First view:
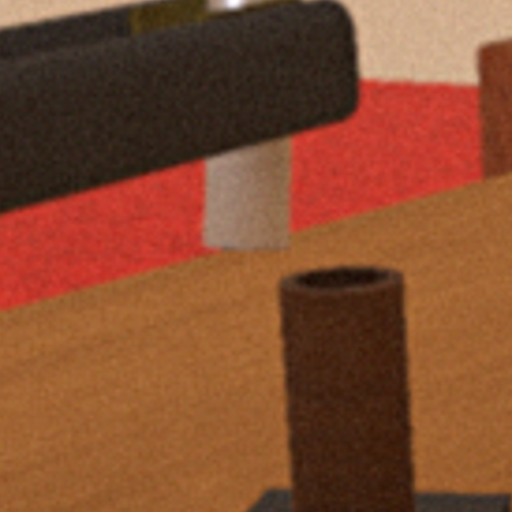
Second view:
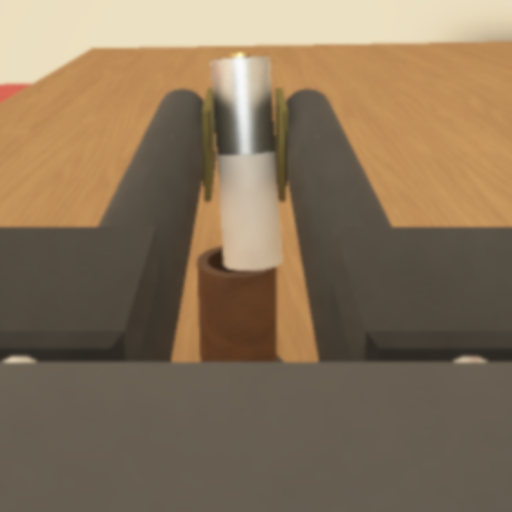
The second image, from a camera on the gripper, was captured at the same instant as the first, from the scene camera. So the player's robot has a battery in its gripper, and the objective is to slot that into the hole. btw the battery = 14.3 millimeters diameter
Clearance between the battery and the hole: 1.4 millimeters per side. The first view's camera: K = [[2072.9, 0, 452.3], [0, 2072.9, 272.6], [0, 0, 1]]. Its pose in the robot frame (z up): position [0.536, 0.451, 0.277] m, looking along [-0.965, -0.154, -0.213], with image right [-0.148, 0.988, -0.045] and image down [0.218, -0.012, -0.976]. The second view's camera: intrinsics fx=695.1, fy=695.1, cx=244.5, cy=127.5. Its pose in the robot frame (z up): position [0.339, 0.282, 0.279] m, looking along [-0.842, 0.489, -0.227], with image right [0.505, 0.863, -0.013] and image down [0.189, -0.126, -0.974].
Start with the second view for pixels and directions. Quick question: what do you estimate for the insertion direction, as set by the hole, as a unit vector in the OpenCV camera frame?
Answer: [0.01, 0.97, 0.23]

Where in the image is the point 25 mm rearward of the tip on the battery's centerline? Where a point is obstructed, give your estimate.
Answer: [246, 162]

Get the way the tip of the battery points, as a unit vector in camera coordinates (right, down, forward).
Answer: [0.06, 1.00, 0.06]

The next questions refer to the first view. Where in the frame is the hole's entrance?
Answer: [341, 278]

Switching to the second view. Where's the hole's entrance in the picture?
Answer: [236, 260]

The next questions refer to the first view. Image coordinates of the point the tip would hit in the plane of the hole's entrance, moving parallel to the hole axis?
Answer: [251, 313]

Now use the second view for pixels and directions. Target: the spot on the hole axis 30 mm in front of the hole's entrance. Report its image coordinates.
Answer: [235, 159]

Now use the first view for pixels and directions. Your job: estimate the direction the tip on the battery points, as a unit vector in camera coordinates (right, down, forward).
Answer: [-0.02, 1.00, 0.05]

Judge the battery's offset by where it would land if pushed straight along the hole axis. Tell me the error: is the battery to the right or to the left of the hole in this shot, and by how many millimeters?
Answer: To the left, 16 millimeters

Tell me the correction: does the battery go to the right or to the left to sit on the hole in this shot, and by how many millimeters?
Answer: To the right, 16 millimeters

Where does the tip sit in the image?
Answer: [246, 248]

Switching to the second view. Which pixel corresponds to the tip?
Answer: [253, 263]

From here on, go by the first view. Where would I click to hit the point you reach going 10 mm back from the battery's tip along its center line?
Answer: [247, 189]

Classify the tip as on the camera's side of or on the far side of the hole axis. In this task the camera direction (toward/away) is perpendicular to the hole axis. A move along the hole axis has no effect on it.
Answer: Camera's side

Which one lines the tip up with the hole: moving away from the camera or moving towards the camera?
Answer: Away

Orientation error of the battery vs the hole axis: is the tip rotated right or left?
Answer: Left

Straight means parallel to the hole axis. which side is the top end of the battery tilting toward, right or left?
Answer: right

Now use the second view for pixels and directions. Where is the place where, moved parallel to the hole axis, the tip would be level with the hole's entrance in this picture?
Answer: [253, 306]

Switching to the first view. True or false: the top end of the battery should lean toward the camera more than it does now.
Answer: True

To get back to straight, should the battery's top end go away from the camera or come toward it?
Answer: Toward

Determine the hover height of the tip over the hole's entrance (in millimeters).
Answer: 11 mm
